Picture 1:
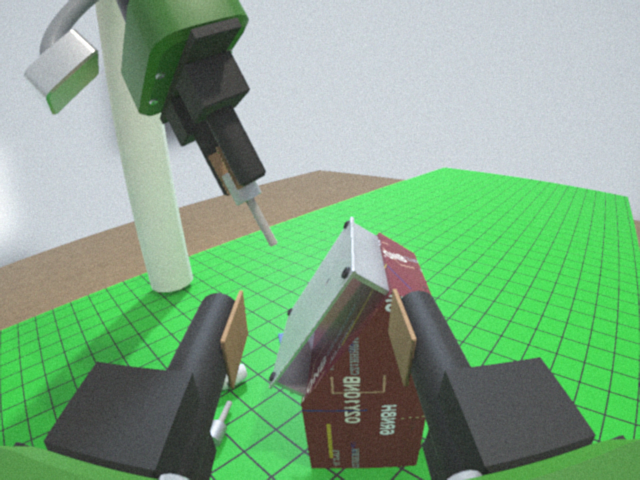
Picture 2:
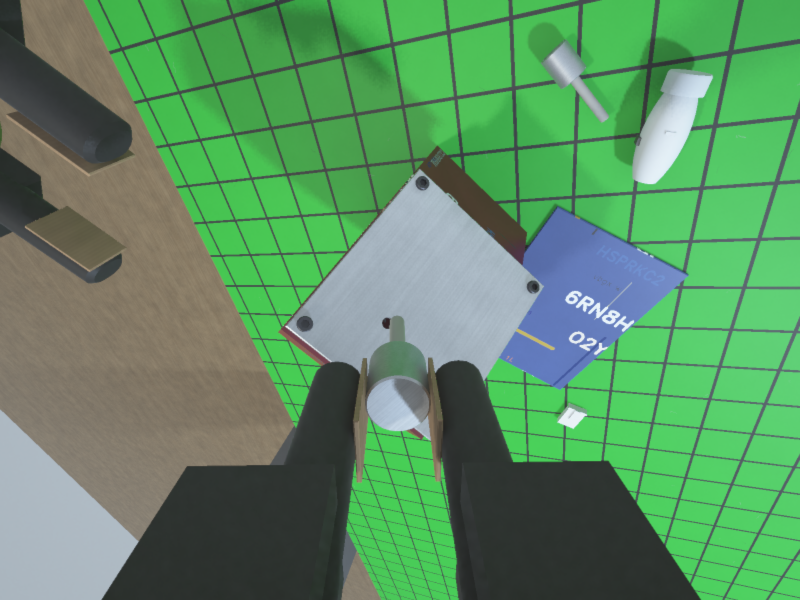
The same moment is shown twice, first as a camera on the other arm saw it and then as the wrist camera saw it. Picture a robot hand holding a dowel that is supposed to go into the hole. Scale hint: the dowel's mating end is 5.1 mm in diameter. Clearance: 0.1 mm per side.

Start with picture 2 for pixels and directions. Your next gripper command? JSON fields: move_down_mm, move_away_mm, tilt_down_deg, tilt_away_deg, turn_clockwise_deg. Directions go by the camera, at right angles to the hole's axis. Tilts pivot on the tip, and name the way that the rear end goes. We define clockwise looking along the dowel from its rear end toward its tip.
{"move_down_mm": -0.2, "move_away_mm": 8.9, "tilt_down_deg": -24, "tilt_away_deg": 24, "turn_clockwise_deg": 0}
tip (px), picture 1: (274, 245)
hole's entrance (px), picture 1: (327, 282)
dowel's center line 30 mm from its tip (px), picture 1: (249, 198)
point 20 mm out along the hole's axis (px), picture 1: (298, 266)
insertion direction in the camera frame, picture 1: [0.86, 0.49, 0.12]
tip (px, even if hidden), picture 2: (397, 321)
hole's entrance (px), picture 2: (387, 323)
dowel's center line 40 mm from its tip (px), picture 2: (397, 385)
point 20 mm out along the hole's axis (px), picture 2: (402, 320)
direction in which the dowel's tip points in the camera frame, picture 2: [-0.01, -0.36, 0.93]
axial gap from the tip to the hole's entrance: 0.0391 m
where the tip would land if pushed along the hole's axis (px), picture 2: (368, 327)
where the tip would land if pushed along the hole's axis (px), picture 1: (332, 277)
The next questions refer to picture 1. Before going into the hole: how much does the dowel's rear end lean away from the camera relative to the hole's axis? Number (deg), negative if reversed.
-11
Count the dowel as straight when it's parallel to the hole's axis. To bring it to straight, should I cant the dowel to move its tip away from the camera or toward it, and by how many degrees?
Tip toward the camera, 11°
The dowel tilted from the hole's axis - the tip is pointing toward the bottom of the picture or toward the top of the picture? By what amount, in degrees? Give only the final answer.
down, 32°
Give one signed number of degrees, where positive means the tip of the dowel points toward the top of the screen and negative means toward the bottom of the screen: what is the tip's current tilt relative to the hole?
-32
